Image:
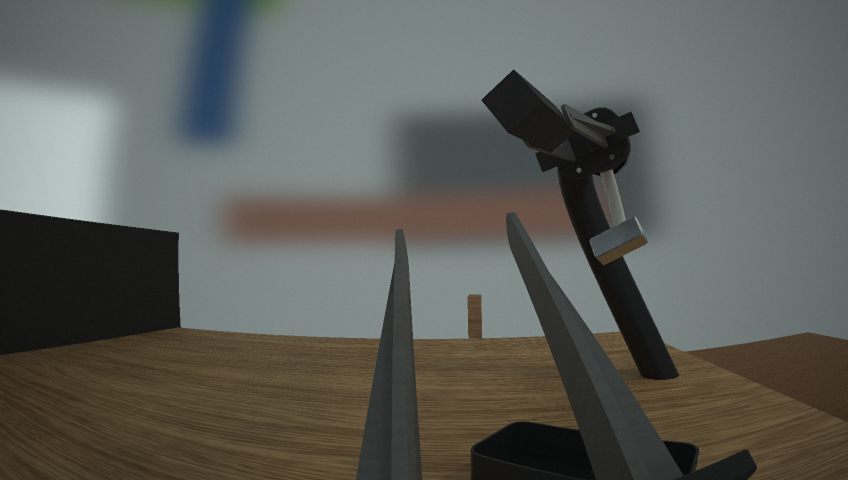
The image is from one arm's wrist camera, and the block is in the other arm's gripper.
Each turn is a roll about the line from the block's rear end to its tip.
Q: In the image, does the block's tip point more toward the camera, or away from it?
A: toward
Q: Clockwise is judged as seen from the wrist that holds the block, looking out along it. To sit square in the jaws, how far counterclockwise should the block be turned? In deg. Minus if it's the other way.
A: 18
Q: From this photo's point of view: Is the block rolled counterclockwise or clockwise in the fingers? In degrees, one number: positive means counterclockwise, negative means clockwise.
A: 18
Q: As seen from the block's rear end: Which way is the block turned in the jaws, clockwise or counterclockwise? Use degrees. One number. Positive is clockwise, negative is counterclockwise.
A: 18
